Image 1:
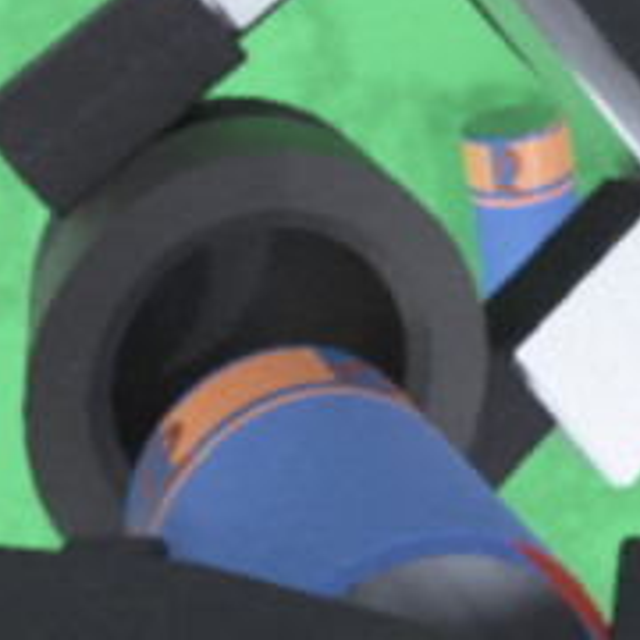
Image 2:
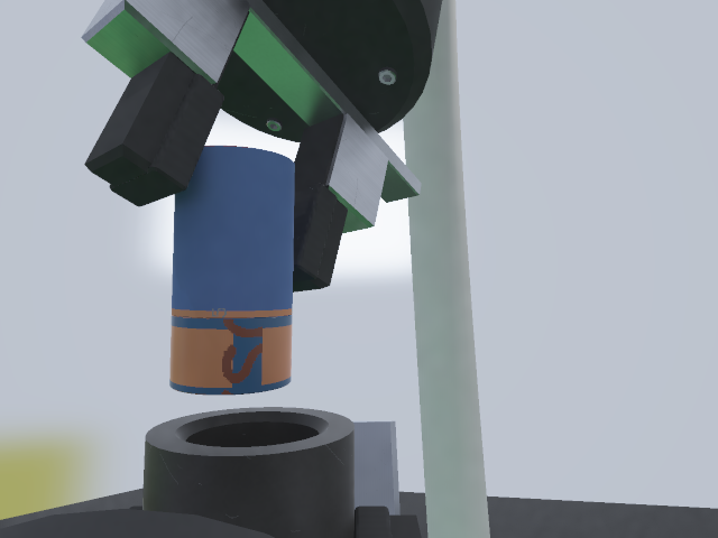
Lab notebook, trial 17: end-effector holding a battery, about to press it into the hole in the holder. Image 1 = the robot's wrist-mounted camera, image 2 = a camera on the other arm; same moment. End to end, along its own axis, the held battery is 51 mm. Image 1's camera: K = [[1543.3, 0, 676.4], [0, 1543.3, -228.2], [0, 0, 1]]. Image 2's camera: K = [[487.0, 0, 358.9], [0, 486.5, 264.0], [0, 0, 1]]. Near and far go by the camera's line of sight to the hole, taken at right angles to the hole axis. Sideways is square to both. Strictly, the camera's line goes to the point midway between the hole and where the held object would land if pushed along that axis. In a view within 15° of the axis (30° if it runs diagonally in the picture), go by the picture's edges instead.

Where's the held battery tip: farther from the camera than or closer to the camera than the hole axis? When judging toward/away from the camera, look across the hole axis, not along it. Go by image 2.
farther
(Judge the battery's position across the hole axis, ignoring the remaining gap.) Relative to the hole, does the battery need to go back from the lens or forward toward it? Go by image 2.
Forward toward the lens, 5.9 mm.
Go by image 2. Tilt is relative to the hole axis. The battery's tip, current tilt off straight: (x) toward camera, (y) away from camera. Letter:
y
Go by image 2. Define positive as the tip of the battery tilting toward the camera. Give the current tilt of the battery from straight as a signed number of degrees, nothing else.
-3.3
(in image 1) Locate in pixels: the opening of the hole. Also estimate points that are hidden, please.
(267, 380)
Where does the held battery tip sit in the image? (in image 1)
(280, 497)
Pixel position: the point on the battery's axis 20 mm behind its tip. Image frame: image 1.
(325, 580)
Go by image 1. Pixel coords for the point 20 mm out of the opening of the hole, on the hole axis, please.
(298, 453)
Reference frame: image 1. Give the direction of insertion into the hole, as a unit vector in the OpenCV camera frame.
[-0.37, 0.07, 0.93]
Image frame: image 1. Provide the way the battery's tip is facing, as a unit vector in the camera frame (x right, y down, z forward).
[-0.40, 0.11, 0.91]
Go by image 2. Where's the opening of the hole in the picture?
(254, 426)
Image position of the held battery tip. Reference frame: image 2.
(232, 383)
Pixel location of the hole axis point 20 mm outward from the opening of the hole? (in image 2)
(256, 331)
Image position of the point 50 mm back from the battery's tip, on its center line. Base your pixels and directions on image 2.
(237, 160)
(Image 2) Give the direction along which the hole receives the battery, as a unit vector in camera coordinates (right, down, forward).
[0.00, 1.00, -0.10]
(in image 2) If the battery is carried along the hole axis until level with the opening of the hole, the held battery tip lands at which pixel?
(231, 421)
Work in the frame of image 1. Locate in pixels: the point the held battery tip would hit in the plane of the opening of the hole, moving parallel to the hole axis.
(268, 464)
